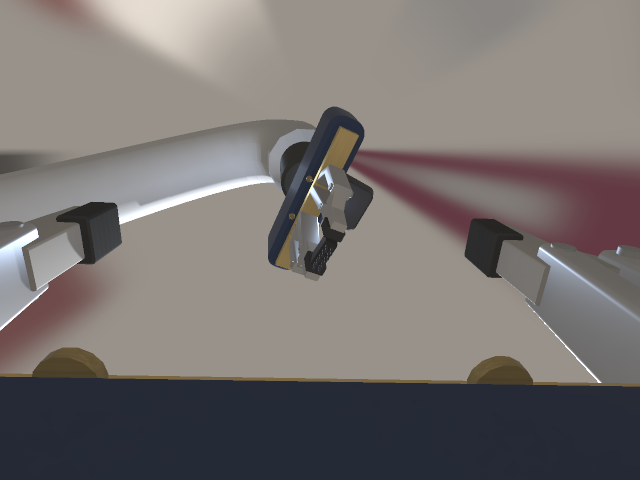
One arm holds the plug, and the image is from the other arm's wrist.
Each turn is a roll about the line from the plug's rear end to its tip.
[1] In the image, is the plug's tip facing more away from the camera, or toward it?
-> Toward
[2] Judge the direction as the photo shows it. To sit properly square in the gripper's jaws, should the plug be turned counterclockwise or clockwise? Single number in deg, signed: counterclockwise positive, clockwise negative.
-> 5
